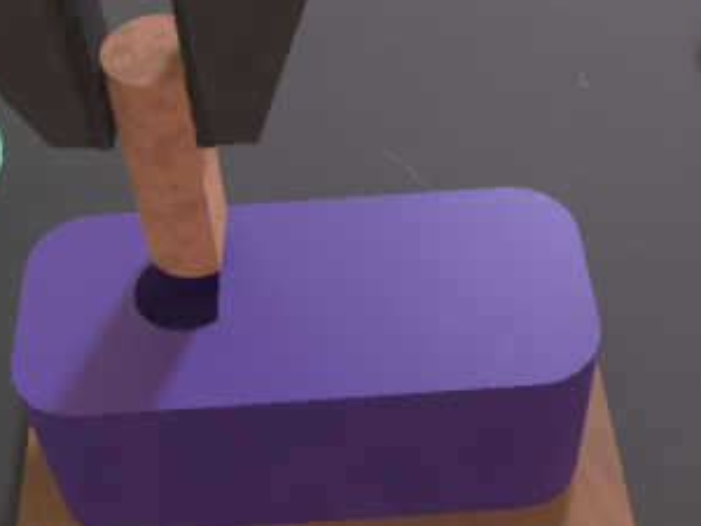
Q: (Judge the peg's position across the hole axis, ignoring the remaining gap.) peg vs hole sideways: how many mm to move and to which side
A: 2.7 mm, left

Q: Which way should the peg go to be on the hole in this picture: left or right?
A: left

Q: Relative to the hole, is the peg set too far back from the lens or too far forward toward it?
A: Too far back from the lens, 6.1 mm.

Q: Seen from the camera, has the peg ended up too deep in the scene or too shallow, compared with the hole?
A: Too deep

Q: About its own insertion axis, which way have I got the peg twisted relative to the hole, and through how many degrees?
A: Clockwise, through 4 degrees.

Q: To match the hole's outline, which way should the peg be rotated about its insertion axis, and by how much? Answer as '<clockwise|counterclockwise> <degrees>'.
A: counterclockwise 4
